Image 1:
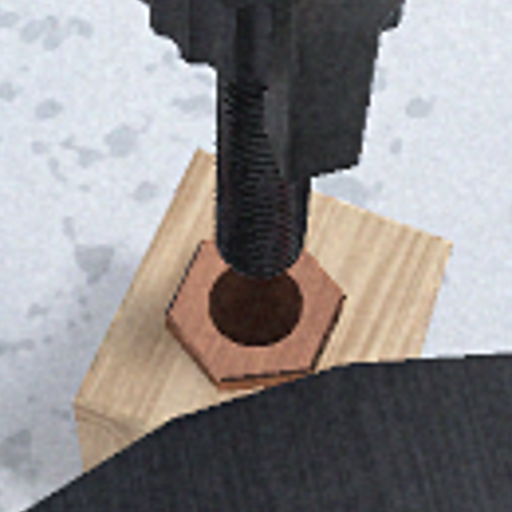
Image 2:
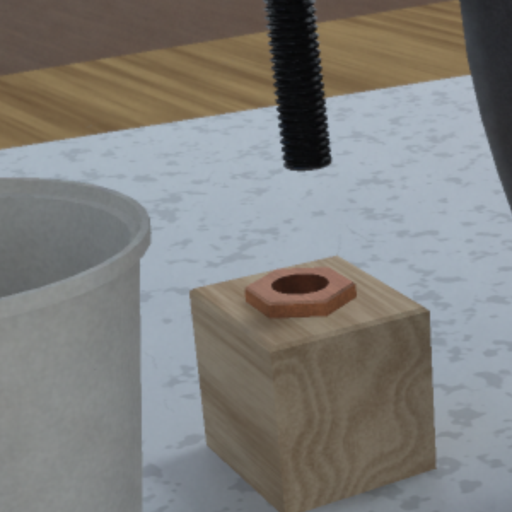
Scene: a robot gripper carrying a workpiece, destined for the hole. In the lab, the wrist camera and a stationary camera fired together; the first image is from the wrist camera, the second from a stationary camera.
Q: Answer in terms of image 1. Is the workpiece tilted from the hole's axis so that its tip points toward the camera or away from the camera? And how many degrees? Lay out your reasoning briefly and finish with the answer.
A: If it were straight, the workpiece would be seen about 27° from end-on
It's seen about 30° from end-on
Its upper end leans 30 - 27 = 3° away from the camera, so its tip points toward the camera
Answer: 3° toward

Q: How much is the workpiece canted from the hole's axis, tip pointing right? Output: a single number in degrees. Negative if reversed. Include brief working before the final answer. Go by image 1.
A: Tip at (260, 240)
30 mm back along its center line: (270, 34)
If it were straight, that would be at (275, 48)
The difference has a component of 5.8 px left
At about 13.87 px/mm, that's 5.8 / 13.87 = 0.4 mm
Its upper end leans asin(0.4 / 30) = 1° that way, so its tip points right
Answer: 1

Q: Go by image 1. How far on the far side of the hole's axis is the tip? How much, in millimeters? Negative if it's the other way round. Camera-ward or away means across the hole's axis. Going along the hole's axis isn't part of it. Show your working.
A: Image 1: tip at (260, 240), hole at (255, 303)
Image 2: tip at (307, 164), hole at (300, 283)
Let g be the gap along the axis, d the offset away from image 1's camera, and s the offset to the right in image 1
s ≈ 0.0 mm
In image 1 it looks 5.5 mm out along the axis: 0.43 g + 0.9 d = 5.5
In image 2 it looks 18.7 mm out along the axis: 0.93 g + 0.26 d + 0.25 s = 18.7
Solving: g = 21.2 mm, d = -4.0 mm
Answer: -4.0

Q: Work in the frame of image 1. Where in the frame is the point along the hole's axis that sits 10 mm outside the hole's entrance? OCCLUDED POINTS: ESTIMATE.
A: (258, 258)

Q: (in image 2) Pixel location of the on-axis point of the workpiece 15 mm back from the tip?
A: (297, 70)

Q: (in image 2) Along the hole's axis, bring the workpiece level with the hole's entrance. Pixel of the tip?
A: (317, 288)

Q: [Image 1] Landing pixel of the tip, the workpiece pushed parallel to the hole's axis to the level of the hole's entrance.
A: (252, 339)
